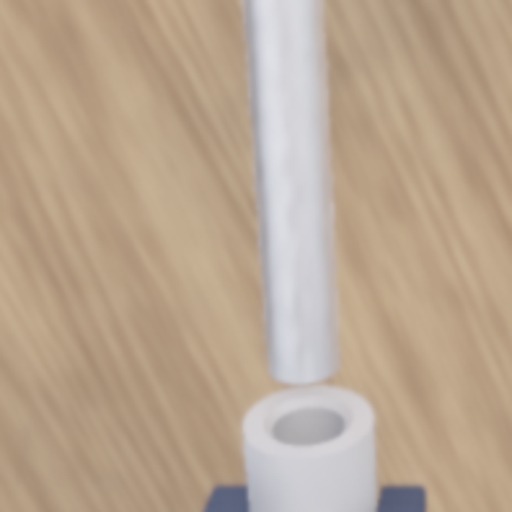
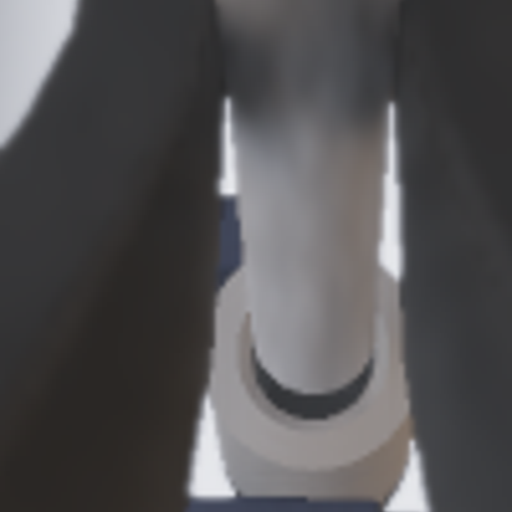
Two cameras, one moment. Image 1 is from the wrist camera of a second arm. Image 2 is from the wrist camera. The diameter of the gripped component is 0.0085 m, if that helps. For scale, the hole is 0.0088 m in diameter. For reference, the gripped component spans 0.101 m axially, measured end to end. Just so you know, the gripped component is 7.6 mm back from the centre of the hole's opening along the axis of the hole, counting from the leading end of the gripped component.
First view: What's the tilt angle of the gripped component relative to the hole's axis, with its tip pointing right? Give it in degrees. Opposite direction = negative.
0
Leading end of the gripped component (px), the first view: (304, 364)
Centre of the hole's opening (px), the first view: (308, 420)
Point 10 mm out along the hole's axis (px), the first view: (303, 347)
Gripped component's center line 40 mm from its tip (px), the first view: (285, 36)
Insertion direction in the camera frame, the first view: [0.00, 0.94, 0.35]
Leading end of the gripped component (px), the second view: (314, 328)
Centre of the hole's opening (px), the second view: (313, 351)
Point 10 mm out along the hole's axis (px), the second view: (312, 322)
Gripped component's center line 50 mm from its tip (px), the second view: (311, 146)
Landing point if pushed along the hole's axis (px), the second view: (314, 349)
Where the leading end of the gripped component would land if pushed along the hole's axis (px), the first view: (307, 419)

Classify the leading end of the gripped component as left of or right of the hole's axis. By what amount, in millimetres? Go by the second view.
0 mm
